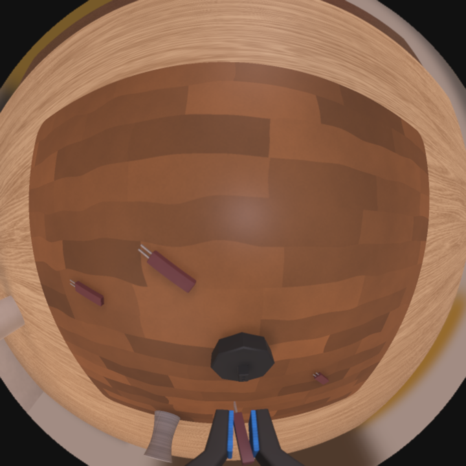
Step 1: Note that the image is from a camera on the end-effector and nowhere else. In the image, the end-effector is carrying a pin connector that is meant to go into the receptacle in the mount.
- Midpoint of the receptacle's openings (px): [243, 378]
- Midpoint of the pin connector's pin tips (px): [234, 403]
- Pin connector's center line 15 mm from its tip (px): [240, 431]
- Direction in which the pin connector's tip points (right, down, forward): [-0.14, -0.04, 0.99]
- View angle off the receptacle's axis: 58 degrees
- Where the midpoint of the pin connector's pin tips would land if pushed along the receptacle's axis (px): [232, 372]
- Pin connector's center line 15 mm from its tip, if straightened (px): [236, 433]
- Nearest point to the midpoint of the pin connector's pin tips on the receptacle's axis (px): [246, 407]
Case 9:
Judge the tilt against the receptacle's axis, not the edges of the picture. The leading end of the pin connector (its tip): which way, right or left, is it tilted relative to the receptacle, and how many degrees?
Left, 6°
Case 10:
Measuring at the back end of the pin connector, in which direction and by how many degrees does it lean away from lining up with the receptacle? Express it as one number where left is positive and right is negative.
-6°
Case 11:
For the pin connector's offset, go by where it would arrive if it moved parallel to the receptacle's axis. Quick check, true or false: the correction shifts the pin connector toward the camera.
False
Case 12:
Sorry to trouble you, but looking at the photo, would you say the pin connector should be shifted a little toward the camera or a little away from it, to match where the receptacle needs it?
away
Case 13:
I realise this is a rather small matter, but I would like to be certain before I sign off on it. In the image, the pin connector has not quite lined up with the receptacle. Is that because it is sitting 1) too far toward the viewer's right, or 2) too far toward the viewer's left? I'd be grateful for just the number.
2
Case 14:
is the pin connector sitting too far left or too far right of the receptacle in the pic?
too far left
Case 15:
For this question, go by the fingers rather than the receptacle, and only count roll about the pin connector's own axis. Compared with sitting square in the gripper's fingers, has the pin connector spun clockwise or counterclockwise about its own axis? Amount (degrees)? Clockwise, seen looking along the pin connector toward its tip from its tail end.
Can't tell exactly from this view: somewhere between 27 degrees clockwise and 31 degrees counterclockwise. I'd look again from closer, or from another side.
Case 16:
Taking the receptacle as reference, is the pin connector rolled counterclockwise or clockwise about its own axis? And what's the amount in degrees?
Can't tell exactly from this view: somewhere between 31 degrees clockwise and 27 degrees counterclockwise. I'd look again from closer, or from another side.
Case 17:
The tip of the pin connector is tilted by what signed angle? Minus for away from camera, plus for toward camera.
-6°
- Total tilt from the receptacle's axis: 9 degrees
